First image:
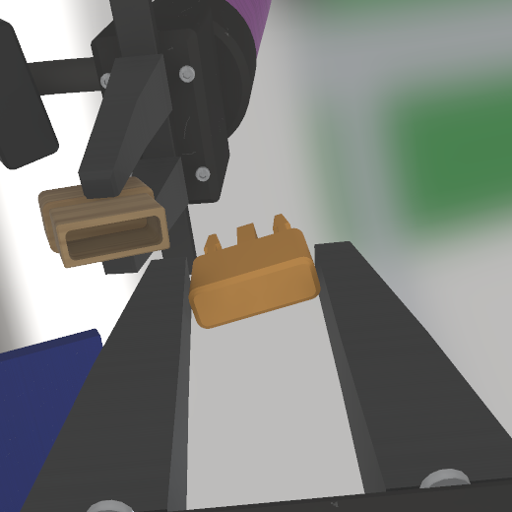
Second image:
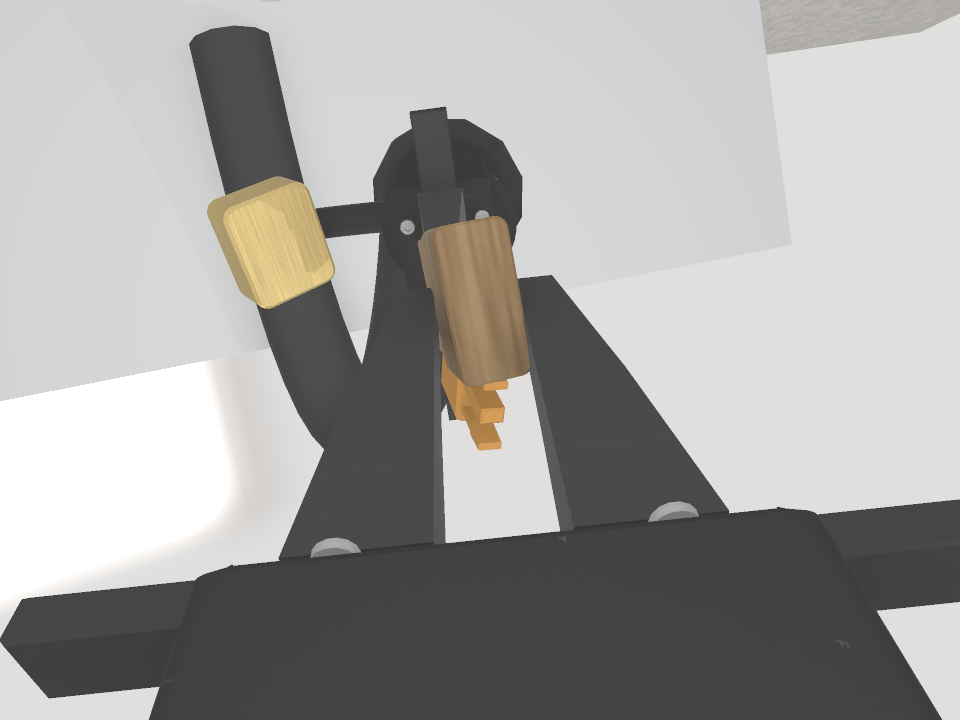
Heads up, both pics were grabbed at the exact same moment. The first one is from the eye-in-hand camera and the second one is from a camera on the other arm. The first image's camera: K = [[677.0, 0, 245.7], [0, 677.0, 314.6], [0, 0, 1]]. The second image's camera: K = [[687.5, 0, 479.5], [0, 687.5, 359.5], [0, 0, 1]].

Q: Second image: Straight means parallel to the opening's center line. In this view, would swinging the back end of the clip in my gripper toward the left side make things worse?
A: Yes
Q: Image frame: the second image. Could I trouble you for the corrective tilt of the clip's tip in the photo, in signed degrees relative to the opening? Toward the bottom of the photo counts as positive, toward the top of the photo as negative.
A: -18.2°
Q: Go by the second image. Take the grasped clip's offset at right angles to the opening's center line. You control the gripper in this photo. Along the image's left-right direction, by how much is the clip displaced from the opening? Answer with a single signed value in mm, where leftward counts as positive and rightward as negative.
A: -10.2 mm
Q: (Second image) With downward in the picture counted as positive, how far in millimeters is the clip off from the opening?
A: +29.0 mm
